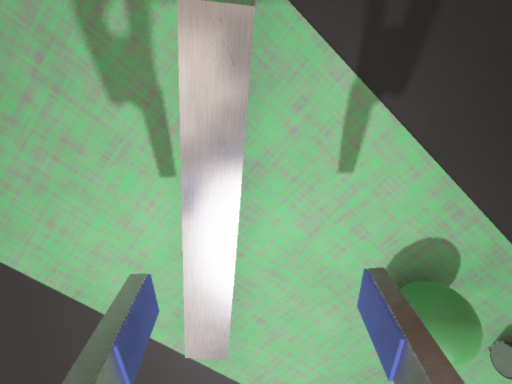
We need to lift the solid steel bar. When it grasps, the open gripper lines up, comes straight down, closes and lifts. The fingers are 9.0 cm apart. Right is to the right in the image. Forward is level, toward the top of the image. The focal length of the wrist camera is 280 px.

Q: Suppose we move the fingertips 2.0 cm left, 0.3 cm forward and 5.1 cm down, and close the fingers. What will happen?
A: It's held firmly, and lifts cleanly.

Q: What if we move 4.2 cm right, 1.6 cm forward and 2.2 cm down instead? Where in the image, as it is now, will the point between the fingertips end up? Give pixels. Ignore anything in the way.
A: (342, 230)
